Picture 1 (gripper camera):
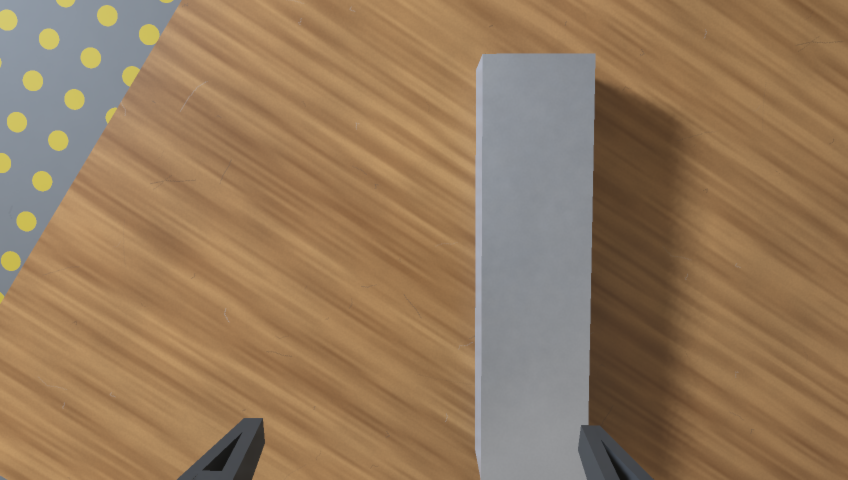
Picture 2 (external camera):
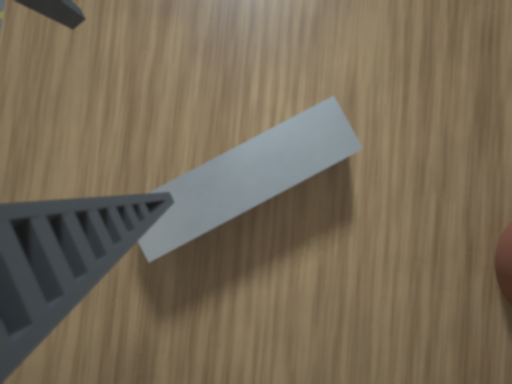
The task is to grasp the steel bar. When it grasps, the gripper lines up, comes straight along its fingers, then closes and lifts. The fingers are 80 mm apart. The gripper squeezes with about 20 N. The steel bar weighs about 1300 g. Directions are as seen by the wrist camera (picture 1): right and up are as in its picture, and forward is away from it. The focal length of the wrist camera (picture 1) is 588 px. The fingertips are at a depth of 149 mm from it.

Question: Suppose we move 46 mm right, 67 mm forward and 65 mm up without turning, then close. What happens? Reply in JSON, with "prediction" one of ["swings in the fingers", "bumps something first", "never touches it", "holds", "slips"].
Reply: {"prediction": "swings in the fingers"}
